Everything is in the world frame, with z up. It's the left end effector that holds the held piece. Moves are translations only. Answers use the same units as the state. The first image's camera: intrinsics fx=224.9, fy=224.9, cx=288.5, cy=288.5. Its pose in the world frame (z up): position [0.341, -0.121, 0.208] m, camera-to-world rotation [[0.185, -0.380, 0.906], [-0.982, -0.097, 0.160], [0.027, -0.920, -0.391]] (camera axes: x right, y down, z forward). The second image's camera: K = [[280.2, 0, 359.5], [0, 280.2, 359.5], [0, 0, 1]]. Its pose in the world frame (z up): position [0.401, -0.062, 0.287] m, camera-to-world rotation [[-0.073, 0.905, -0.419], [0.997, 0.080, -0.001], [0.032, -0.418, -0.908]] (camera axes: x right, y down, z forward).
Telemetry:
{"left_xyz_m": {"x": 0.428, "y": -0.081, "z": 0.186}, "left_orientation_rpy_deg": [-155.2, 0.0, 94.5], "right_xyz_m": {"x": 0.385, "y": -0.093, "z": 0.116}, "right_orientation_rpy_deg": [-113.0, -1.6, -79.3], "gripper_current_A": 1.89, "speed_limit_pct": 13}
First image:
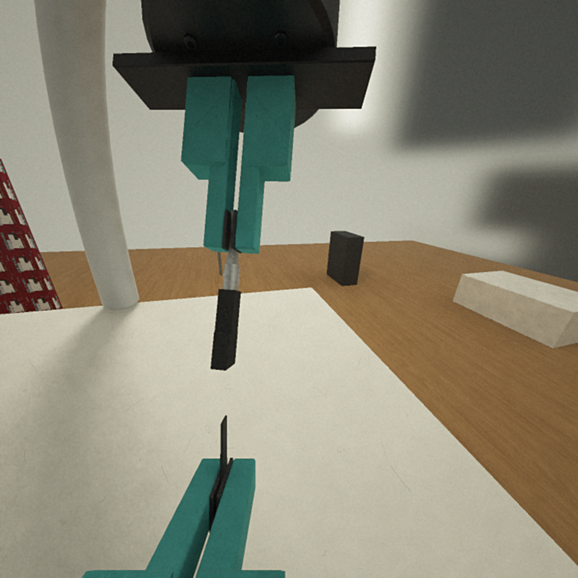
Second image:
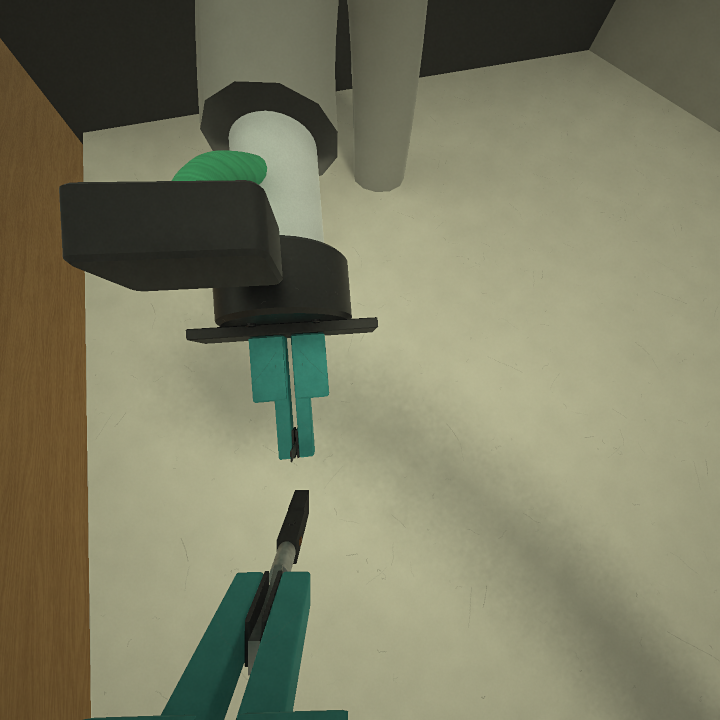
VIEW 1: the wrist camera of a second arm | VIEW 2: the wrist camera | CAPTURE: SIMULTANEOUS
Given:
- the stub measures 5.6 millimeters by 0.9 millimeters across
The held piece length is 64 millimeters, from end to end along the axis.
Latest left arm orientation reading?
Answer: [-155.2, 0.0, 94.5]
